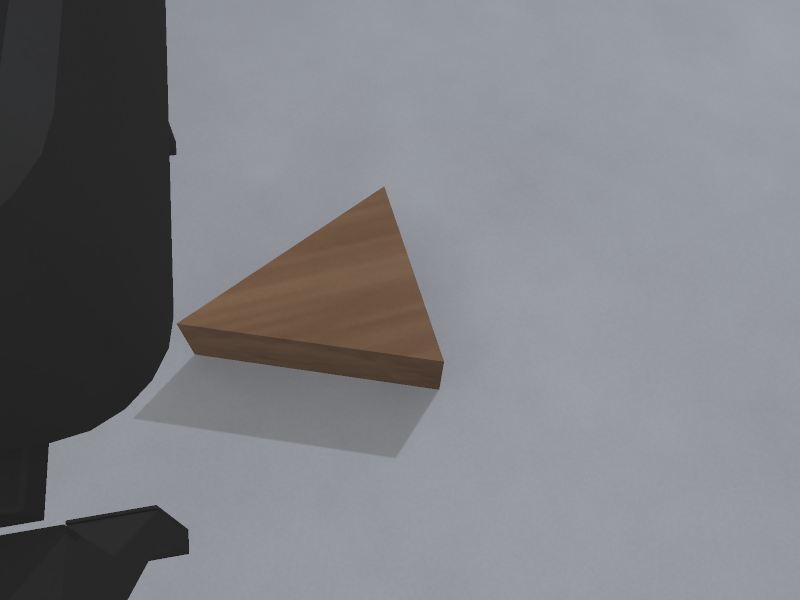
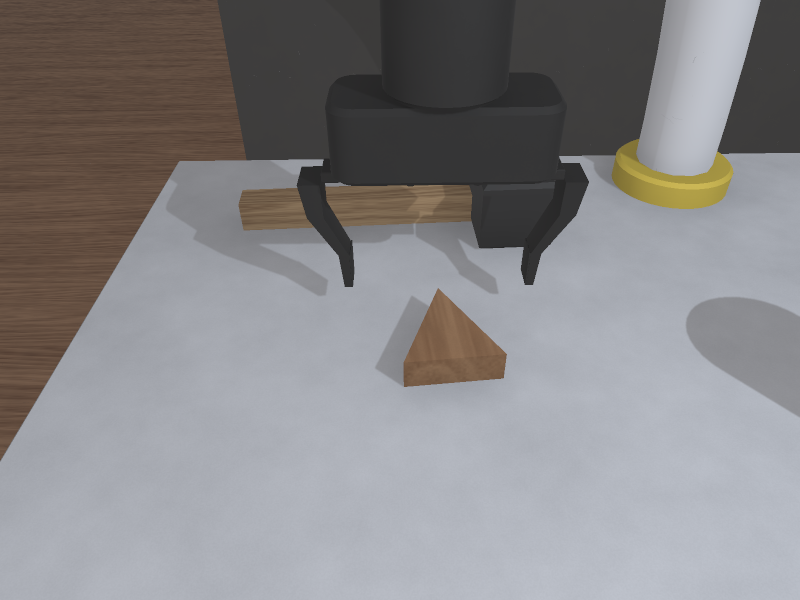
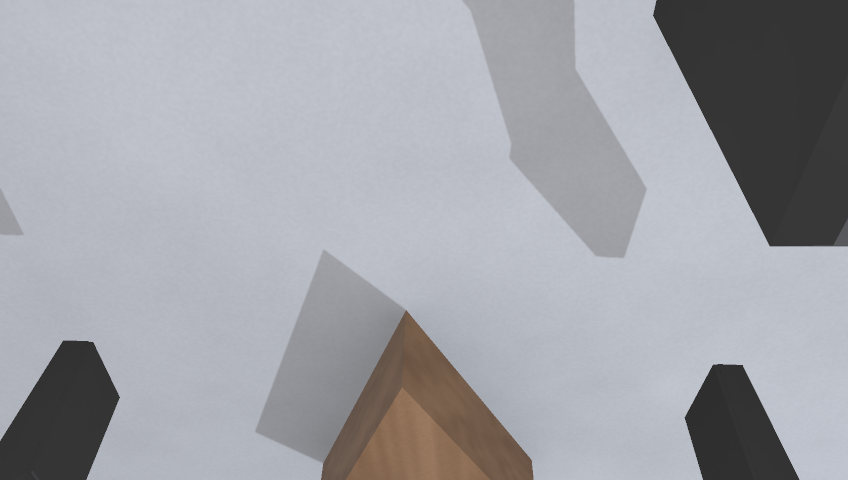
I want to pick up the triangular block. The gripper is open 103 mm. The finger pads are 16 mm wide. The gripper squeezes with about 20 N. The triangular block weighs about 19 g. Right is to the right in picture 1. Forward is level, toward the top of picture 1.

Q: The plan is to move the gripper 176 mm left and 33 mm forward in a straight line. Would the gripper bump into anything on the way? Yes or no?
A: Yes
